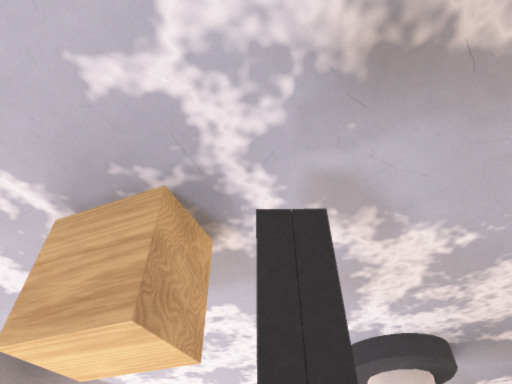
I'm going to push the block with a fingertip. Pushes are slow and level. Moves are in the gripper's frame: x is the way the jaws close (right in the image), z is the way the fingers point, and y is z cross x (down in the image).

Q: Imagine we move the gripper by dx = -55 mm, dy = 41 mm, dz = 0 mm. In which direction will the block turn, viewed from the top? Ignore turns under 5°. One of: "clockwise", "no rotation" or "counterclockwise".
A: no rotation
